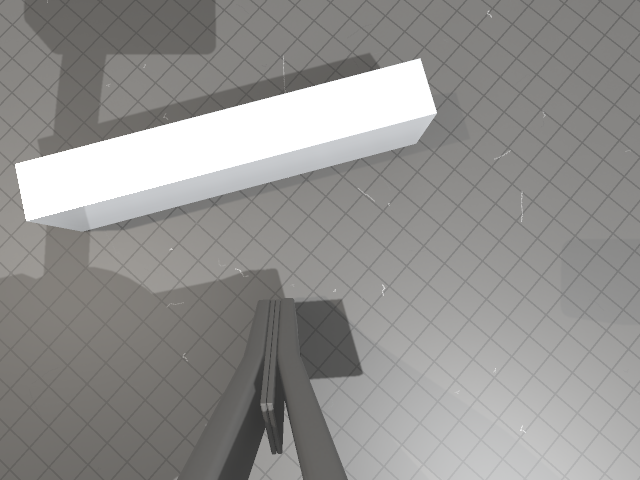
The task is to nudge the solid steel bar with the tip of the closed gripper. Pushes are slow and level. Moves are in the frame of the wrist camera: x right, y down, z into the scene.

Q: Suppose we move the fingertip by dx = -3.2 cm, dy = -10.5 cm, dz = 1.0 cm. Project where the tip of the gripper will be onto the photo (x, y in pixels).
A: (198, 42)

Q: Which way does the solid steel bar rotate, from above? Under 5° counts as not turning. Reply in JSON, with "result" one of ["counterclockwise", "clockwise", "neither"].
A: {"result": "clockwise"}
